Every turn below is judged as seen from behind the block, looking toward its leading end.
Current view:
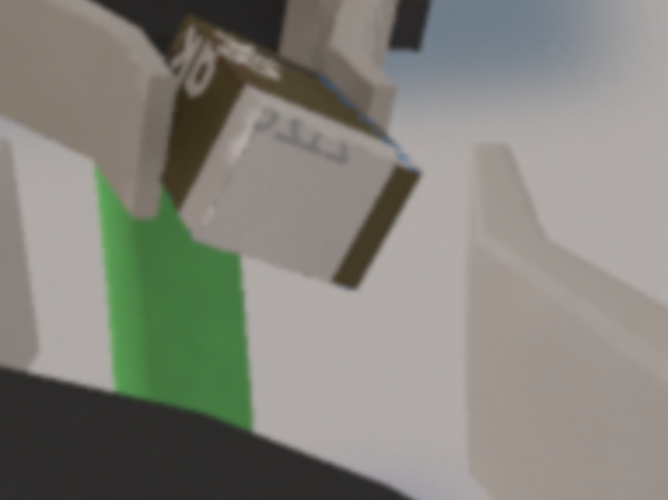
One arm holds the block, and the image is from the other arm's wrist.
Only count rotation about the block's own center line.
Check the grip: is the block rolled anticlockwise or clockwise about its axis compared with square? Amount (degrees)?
anticlockwise, 19°
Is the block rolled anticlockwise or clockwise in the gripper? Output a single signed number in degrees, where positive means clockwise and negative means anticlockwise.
-19
